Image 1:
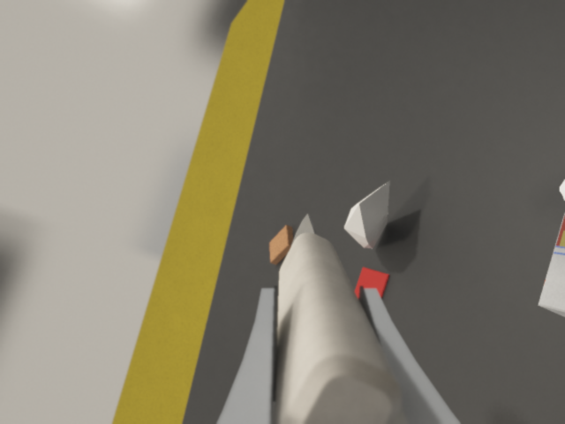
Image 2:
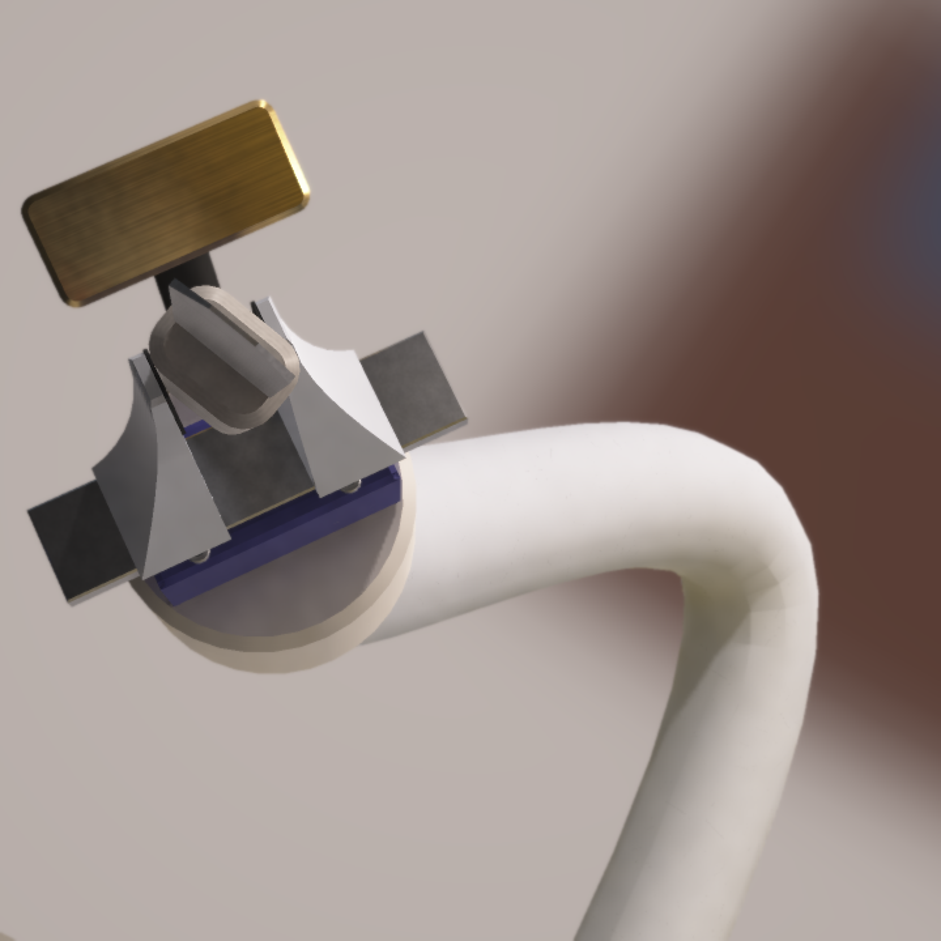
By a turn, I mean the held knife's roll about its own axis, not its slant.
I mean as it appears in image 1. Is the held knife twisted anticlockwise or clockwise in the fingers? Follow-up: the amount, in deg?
clockwise, 26°
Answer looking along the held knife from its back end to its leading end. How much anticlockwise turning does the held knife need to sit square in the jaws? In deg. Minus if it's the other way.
+26
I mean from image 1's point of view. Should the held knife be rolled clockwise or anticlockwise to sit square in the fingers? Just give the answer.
anticlockwise
